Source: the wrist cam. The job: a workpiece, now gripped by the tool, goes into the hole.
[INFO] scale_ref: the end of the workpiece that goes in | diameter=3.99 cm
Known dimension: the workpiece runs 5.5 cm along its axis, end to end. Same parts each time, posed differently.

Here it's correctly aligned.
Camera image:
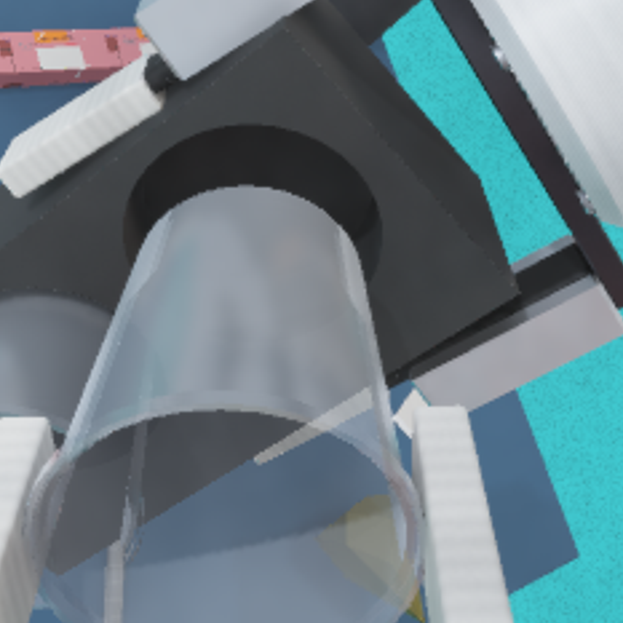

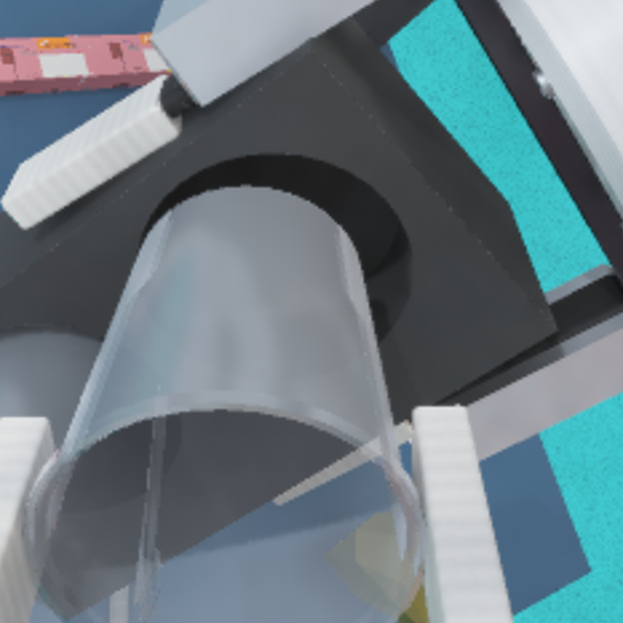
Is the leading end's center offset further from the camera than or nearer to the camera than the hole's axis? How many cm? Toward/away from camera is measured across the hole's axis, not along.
0.08 cm further

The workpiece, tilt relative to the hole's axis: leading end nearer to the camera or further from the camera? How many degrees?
0 degrees

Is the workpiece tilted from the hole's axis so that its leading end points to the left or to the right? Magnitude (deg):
0 degrees

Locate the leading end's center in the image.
(249, 283)

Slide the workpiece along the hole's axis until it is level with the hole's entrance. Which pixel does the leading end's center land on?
(249, 276)

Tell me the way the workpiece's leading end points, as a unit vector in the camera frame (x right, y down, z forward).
[0.00, -0.45, 0.89]

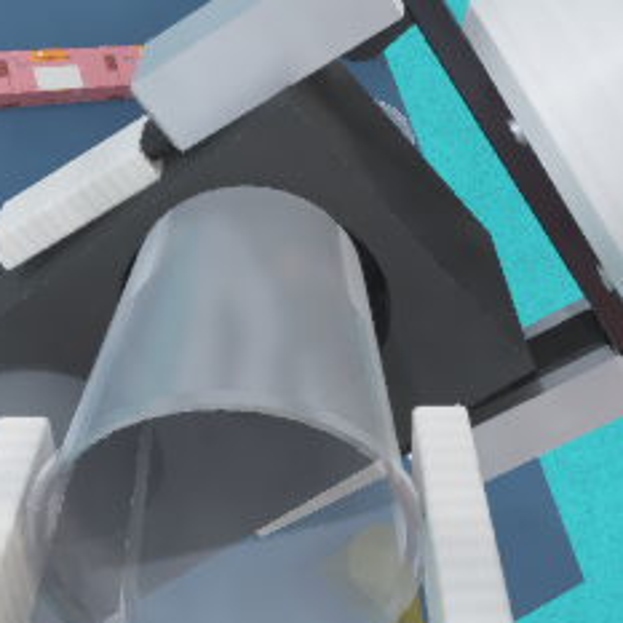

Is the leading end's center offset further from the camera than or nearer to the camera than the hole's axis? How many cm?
0.72 cm nearer

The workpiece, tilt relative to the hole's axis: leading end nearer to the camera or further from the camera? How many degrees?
0 degrees

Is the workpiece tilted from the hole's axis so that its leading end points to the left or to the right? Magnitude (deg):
0 degrees

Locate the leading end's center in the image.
(249, 283)

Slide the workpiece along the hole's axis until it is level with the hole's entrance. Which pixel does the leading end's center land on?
(249, 282)

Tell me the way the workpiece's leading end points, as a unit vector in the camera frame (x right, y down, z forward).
[0.00, -0.45, 0.89]
